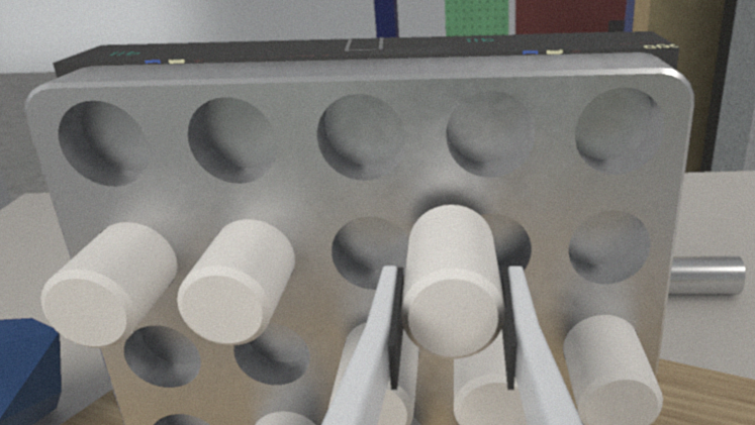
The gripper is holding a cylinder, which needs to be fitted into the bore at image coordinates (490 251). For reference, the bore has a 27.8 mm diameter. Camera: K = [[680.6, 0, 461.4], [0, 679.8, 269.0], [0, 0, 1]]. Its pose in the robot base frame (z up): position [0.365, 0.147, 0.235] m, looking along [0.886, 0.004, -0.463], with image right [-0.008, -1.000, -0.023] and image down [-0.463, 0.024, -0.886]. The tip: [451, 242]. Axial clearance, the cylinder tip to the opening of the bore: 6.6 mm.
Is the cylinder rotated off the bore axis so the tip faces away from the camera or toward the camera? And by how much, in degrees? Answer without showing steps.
Away, 2°
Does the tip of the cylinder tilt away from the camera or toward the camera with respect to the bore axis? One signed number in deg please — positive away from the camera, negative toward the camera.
2
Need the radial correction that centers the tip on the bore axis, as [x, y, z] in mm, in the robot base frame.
[0.0, -13.3, -6.8]
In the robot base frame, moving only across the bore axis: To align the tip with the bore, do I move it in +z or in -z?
-z
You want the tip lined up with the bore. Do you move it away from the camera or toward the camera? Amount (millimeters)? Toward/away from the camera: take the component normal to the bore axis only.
Away, 7.2 mm
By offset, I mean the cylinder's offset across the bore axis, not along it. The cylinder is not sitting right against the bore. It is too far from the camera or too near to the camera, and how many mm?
Too near to the camera, by 7.2 mm.
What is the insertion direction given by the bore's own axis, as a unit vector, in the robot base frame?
[1.00, 0.00, 0.00]
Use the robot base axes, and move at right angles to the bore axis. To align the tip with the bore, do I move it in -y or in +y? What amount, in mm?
-y, 13.3 mm
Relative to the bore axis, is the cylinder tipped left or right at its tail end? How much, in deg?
Right, 1°
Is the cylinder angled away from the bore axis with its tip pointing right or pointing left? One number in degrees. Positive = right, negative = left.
-1
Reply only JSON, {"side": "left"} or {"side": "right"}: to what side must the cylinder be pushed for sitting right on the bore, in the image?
{"side": "right"}
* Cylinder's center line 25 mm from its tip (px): [452, 276]
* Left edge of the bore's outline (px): [450, 253]
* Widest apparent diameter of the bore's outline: 82 px
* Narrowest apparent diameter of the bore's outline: 73 px
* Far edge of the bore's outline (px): [491, 286]
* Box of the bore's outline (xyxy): [450, 213, 531, 286]
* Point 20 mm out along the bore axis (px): [493, 279]
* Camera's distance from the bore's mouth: 23.2 cm
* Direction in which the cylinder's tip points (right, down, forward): [-0.03, -0.43, 0.90]
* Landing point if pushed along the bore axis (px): [451, 233]
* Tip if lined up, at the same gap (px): [491, 259]
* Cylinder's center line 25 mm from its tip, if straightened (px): [450, 278]
